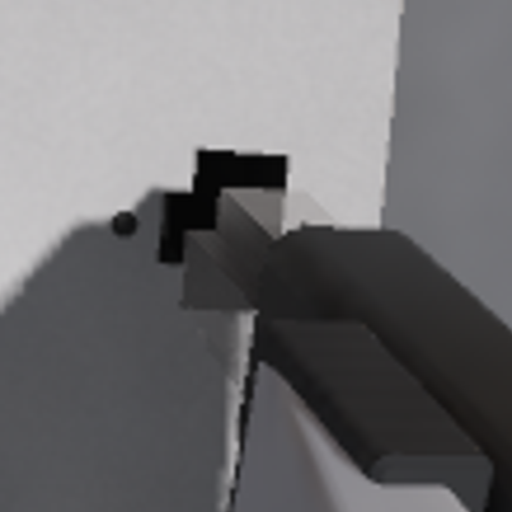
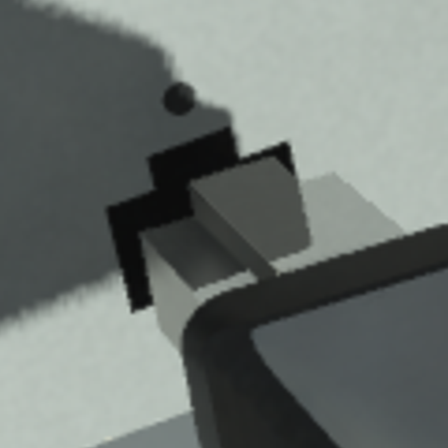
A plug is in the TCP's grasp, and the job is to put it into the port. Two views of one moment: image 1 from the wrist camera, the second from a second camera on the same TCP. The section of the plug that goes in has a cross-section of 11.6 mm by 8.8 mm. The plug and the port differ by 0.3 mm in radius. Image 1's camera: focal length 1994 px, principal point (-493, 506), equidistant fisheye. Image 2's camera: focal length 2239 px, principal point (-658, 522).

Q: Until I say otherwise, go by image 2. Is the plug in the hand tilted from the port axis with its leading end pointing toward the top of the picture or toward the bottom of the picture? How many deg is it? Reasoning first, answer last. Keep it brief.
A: Leading end at (243, 249)
10 mm back along its center line: (305, 312)
If it were straight, that would be at (324, 280)
The difference has a component of 36.6 px toward the bottom of the picture
At about 18.22 px/mm, that's 36.6 / 18.22 = 2.0 mm
Its rear end leans asin(2.0 / 10) = 12° that way, so its leading end points toward the top of the picture
So: 12° up
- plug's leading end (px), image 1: (251, 264)
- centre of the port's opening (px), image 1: (235, 232)
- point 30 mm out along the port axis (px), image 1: (330, 333)
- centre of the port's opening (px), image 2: (209, 227)
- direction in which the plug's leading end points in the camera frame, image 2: [0.00, -0.46, 0.89]
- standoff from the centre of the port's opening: 6.6 mm
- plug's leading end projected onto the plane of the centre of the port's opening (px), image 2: (195, 232)
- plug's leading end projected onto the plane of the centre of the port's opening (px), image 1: (233, 244)

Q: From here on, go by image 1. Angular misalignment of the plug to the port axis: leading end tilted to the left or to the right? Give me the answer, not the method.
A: left

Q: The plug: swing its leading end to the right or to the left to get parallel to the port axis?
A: right

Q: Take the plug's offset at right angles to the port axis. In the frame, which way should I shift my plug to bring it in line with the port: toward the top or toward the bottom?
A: top
